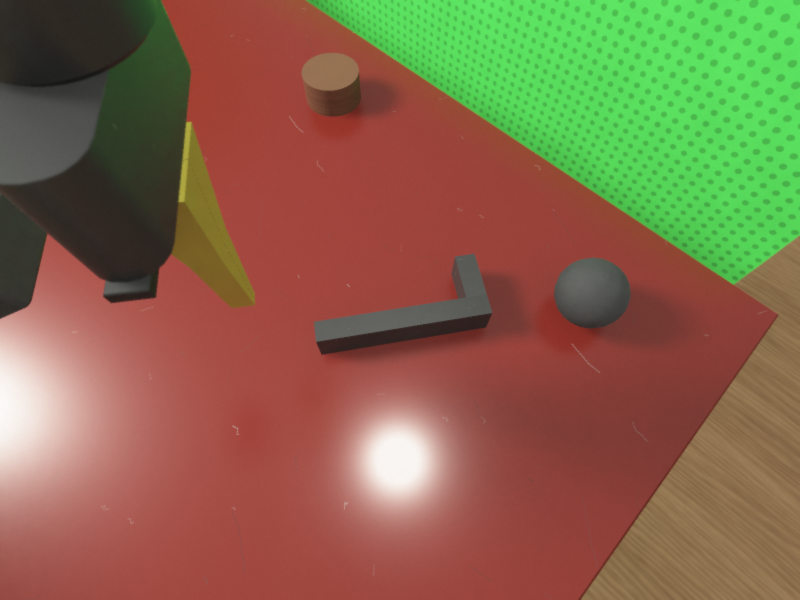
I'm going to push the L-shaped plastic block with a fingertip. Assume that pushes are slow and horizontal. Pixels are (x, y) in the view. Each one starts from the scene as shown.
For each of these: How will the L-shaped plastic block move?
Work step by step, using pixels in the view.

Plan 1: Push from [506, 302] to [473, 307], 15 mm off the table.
Center of mass: [418, 315]
Looking along the push, its line passes 1 mm left of the center of mass.
That leaves almost no lever to turn it.
Answer: It slides along with almost no turn.

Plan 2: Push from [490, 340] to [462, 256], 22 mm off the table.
Center of mass: [418, 315]
Looking along the push, its line passes 51 mm right of the center of mass.
Pushing on the right turns it counterclockwise.
Answer: It slides, and turns counterclockwise by about 40° (seen from above).

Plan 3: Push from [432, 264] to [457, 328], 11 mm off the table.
Center of mass: [418, 315]
Looking along the push, its line passes 28 mm left of the center of mass.
Pushing on the left turns it clockwise.
Answer: It slides, and turns clockwise by about 15° (seen from above).

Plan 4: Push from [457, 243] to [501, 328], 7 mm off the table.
Center of mass: [418, 315]
Looking along the push, its line passes 63 mm left of the center of mass.
Pushing on the left turns it clockwise.
Answer: It slides, and turns clockwise by about 40° (seen from above).

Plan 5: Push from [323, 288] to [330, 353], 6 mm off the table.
Center of mass: [418, 315]
Looking along the push, its line passes 77 mm right of the center of mass.
Pushing on the right turns it counterclockwise.
Answer: It slides, and turns counterclockwise by about 15° (seen from above).

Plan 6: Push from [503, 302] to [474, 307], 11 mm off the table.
Center of mass: [418, 315]
Looking along the push, its line passes 1 mm right of the center of mass.
That leaves almost no lever to turn it.
Answer: It slides along with almost no turn.

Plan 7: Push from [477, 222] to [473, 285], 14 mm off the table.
Center of mass: [418, 315]
Looking along the push, its line passes 45 mm left of the center of mass.
Pushing on the left turns it clockwise.
Answer: It slides, and turns clockwise by about 15° (seen from above).

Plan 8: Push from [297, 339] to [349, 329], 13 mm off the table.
Center of mass: [418, 315]
Looking along the push, its line passes 1 mm left of the center of mass.
That leaves almost no lever to turn it.
Answer: It slides along with almost no turn.
